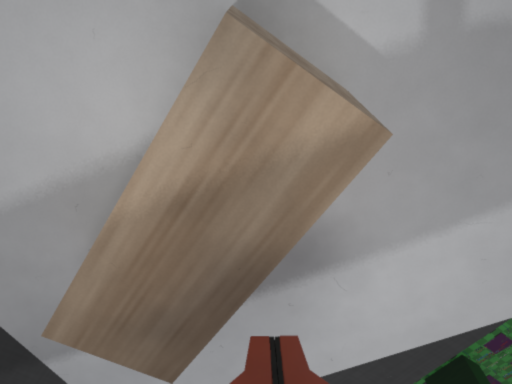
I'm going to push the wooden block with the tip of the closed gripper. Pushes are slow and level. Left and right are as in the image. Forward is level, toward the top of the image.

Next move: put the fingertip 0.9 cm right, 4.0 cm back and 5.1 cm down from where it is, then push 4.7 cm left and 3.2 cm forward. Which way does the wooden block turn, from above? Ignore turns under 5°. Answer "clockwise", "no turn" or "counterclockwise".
clockwise
